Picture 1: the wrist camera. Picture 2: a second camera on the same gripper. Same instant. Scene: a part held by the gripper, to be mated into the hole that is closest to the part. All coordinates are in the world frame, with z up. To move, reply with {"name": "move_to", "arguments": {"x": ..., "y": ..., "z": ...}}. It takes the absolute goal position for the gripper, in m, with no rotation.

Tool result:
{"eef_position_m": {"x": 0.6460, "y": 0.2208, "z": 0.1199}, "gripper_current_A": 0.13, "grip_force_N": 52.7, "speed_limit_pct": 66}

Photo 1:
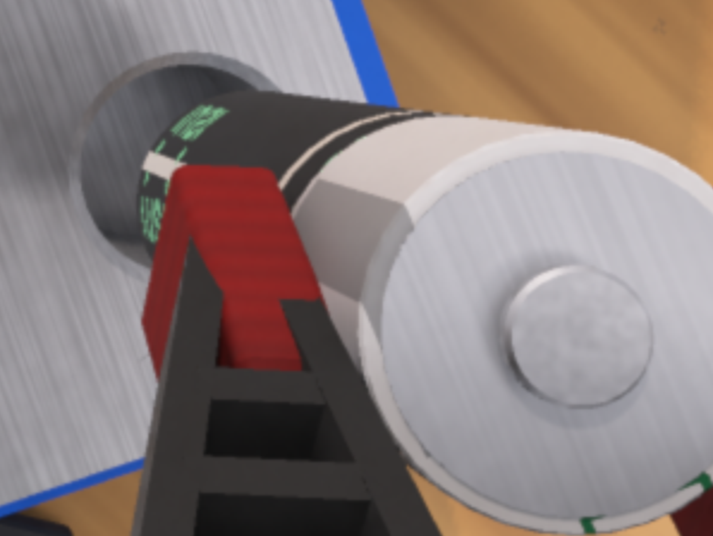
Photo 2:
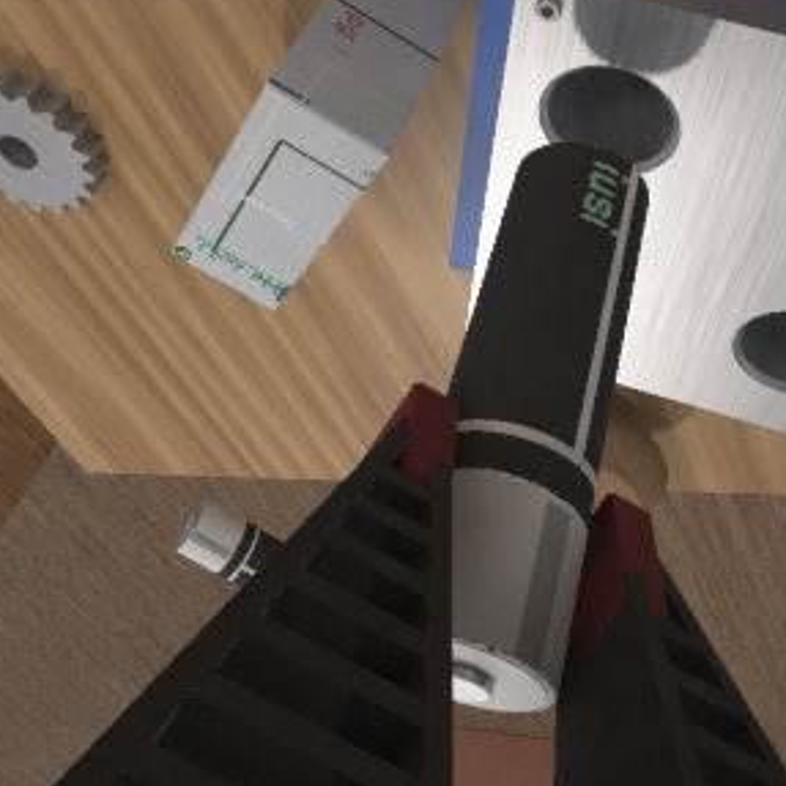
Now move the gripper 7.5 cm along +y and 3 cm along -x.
{"name": "move_to", "arguments": {"x": 0.6160, "y": 0.2958, "z": 0.1199}}
